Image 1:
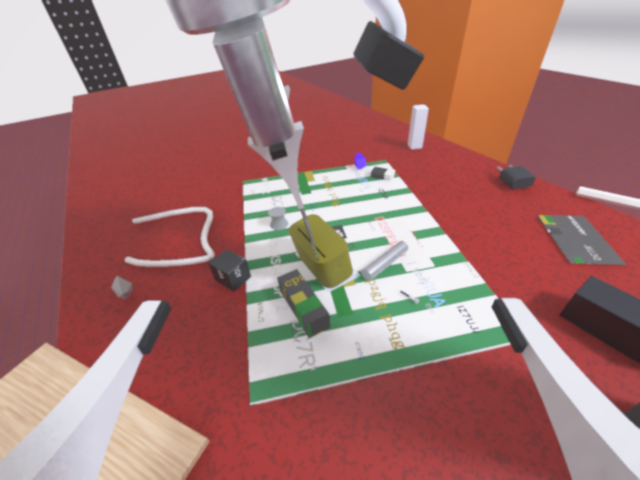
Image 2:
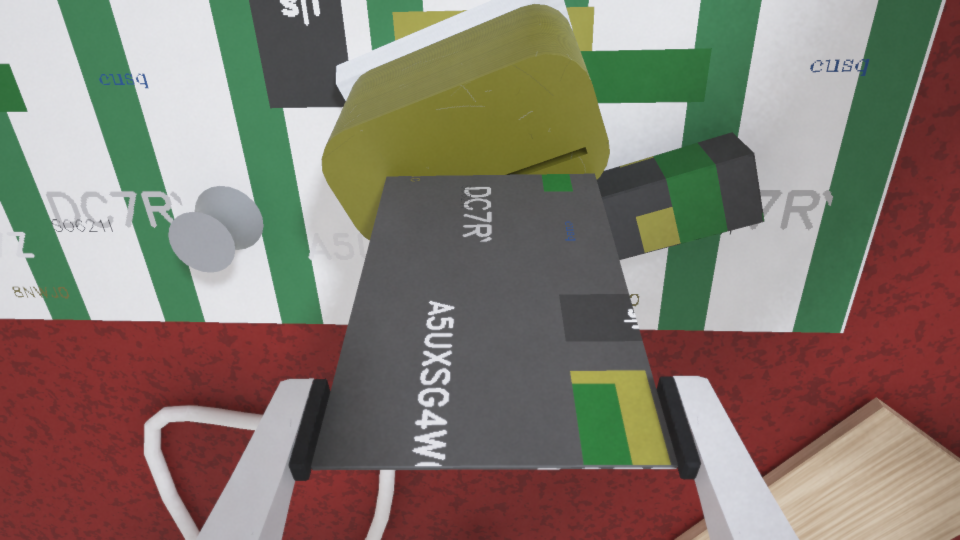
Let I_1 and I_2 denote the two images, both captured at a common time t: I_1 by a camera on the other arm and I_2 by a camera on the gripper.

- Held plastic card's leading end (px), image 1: [313, 242]
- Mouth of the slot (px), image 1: [310, 242]
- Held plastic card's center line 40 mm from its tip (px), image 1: [303, 212]
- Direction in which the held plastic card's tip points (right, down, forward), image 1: [0.21, 0.67, 0.71]
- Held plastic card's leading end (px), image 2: [490, 176]
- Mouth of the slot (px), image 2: [485, 185]
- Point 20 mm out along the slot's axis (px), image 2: [484, 228]
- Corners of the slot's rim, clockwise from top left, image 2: [391, 214], [584, 147], [586, 154], [394, 220]
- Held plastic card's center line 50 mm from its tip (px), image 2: [491, 304]
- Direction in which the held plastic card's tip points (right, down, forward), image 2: [0.01, -0.62, 0.78]
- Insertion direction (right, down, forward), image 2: [0.01, -0.62, 0.78]
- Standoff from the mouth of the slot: 0.0001 m
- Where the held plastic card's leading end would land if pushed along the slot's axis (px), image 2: [490, 175]
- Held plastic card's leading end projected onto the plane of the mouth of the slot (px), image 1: [313, 242]
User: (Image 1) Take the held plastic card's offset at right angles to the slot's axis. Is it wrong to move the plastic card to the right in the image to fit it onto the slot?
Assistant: Yes
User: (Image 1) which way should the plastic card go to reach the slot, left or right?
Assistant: left
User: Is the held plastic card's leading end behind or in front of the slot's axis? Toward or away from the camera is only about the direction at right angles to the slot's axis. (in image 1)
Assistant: In front
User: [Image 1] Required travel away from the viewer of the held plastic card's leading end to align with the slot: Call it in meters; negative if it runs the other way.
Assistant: 0.0016
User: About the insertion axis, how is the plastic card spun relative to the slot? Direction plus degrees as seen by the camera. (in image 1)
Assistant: CW 21°
